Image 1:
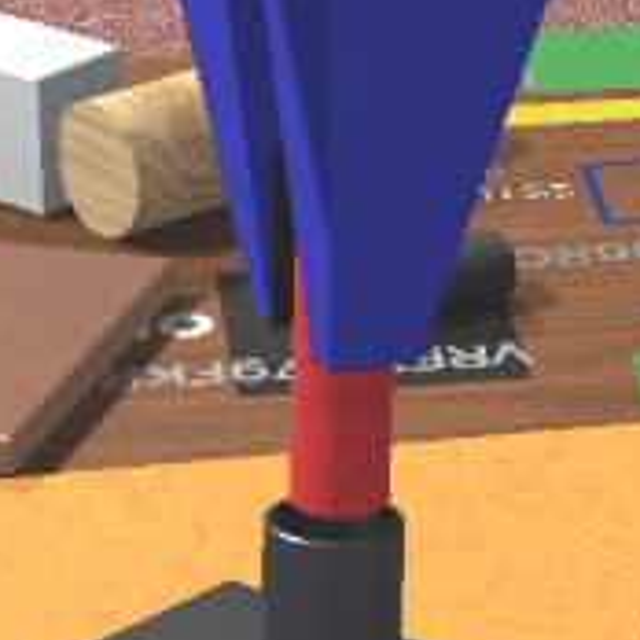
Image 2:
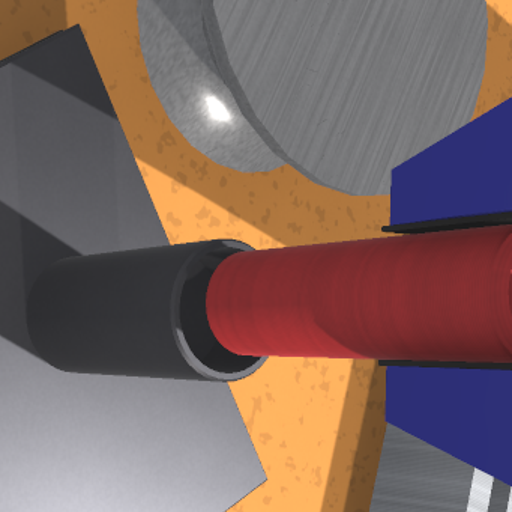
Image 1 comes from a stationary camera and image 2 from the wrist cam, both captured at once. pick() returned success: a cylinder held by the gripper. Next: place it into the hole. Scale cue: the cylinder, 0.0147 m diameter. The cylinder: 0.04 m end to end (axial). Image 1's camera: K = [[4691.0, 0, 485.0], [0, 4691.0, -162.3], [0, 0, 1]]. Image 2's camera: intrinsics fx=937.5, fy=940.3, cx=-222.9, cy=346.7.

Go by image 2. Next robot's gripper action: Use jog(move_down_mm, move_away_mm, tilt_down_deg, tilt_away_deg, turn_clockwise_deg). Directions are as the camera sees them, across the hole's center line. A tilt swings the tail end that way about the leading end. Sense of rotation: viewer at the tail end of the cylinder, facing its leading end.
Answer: jog(0.9, 0.2, 0, 0, 0)
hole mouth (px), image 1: [334, 517]
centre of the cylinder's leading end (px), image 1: [338, 505]
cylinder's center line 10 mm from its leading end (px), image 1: [340, 440]
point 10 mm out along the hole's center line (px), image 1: [336, 452]
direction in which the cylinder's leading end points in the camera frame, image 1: [-0.04, 0.97, 0.23]
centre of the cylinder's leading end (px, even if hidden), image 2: [240, 303]
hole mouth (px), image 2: [229, 310]
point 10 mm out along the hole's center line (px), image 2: [288, 308]
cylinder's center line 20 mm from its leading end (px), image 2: [370, 299]
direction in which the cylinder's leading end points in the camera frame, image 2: [-0.33, -0.02, 0.94]
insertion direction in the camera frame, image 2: [-0.33, -0.01, 0.94]
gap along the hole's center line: 2 mm
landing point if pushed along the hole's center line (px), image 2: [228, 304]
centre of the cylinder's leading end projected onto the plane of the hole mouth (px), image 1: [338, 519]
